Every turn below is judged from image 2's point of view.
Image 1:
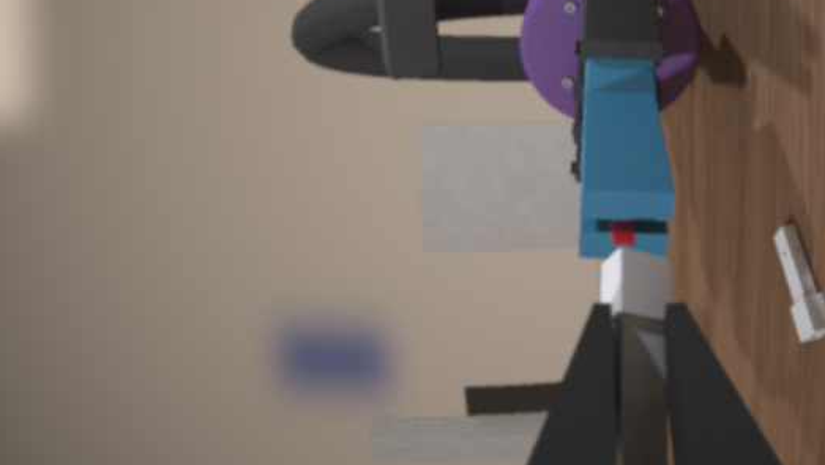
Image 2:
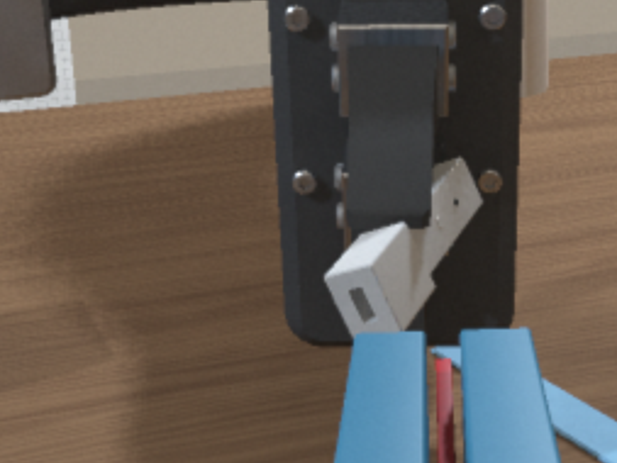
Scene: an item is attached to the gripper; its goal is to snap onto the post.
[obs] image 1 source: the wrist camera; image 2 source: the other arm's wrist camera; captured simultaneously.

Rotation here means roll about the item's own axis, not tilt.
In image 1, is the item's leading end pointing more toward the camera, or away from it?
away
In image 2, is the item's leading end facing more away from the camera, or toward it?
toward
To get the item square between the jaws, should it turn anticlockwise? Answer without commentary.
no
